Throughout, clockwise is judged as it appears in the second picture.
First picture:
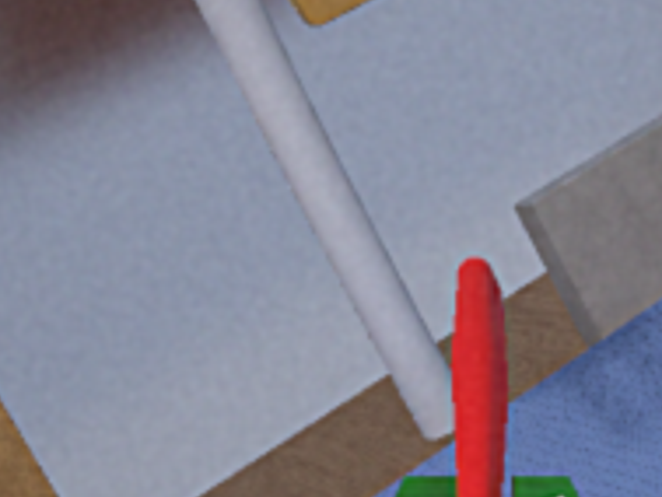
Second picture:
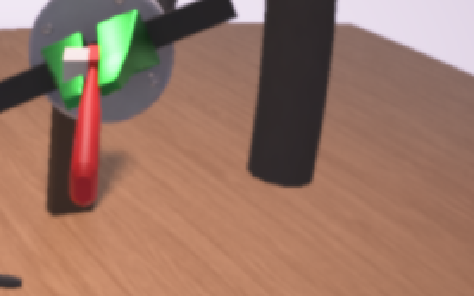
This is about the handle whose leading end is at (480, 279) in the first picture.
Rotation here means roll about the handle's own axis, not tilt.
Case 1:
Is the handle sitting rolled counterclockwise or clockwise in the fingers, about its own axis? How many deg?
24 deg clockwise
